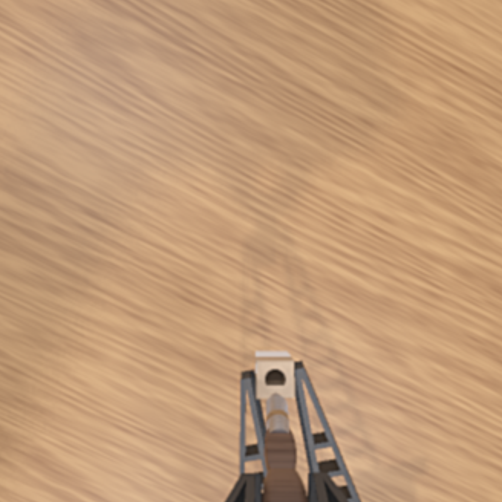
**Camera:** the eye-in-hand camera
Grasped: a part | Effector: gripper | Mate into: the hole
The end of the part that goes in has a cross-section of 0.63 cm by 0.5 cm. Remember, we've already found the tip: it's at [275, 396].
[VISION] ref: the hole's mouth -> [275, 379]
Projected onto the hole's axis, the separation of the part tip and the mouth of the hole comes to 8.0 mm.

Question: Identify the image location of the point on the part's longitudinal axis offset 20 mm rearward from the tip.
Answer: [279, 441]

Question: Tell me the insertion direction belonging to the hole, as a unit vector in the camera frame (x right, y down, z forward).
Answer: [0.02, -0.04, 1.00]

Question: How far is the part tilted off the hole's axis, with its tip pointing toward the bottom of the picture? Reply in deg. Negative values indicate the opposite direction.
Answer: -30

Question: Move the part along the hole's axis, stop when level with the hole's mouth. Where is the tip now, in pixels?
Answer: [274, 392]

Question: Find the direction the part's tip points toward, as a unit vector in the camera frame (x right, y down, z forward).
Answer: [-0.01, -0.53, 0.85]

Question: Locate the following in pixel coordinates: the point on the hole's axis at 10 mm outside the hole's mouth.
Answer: [276, 383]

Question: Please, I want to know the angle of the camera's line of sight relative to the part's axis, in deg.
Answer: 38

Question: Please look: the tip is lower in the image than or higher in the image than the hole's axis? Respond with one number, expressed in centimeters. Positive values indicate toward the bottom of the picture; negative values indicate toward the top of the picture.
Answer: 0.41

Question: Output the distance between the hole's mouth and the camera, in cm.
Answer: 20.5 cm

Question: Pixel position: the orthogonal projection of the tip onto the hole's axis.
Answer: [276, 382]

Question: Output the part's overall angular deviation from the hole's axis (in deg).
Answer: 30
